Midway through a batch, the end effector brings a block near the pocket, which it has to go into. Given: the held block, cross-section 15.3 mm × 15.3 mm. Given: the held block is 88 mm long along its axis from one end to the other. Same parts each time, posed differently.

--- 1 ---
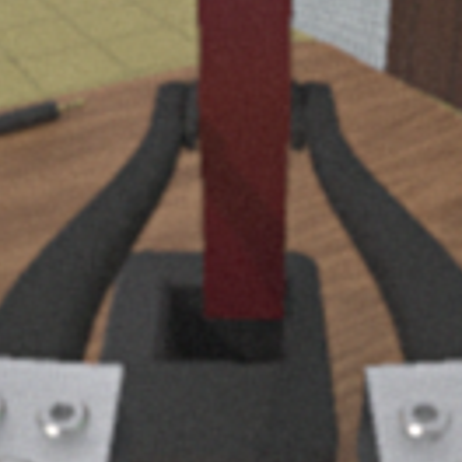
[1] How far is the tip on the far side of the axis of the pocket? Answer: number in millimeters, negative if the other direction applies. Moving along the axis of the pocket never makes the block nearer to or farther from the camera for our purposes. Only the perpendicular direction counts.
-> 5.1
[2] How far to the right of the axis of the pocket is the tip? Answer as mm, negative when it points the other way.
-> 3.8
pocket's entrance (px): (225,316)
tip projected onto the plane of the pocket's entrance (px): (244,299)

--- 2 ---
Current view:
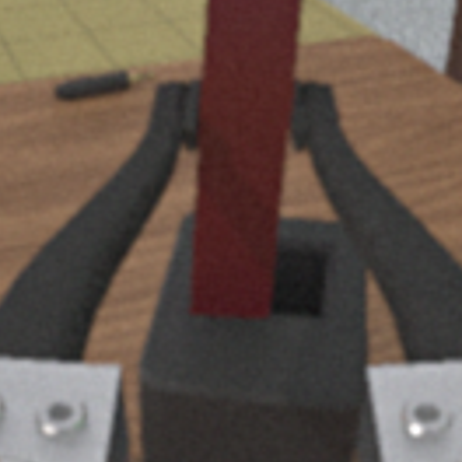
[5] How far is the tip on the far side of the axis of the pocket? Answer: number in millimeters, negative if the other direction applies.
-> -11.9
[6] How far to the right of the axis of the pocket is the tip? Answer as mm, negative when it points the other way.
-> -9.3
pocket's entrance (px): (275,273)
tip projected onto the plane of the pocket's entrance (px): (228,306)

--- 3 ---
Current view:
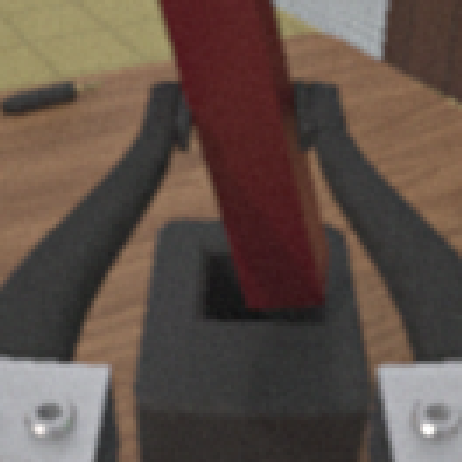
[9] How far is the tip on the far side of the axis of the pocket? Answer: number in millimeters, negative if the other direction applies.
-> -3.1
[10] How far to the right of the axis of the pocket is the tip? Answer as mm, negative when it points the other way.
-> 6.1
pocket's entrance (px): (261,280)
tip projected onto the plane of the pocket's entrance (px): (290,291)

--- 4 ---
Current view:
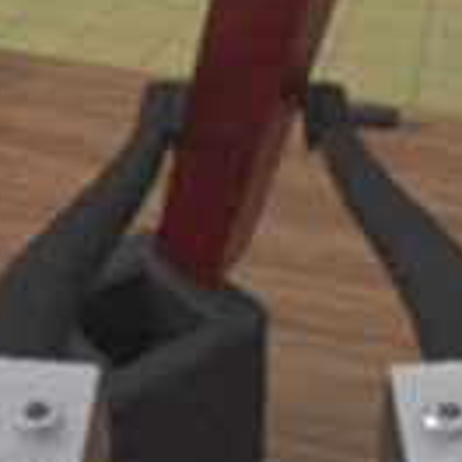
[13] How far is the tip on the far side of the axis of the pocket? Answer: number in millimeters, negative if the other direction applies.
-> 10.6
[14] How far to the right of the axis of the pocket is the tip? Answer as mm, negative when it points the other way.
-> 15.1
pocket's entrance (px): (132,310)
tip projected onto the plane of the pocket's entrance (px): (201,275)

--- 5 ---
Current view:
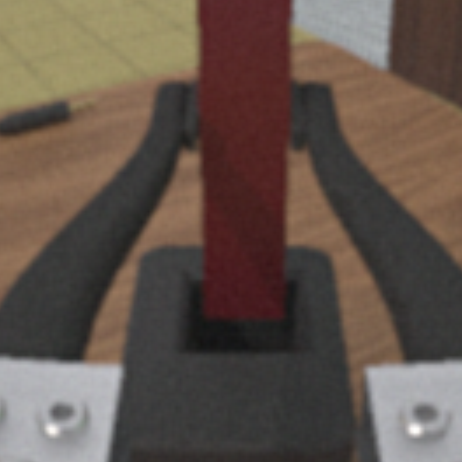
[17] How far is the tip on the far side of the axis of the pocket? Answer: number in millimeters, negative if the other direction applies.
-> 0.0
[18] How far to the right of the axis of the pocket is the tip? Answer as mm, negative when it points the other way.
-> 0.0
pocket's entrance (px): (244,309)
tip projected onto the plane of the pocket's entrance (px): (244,309)
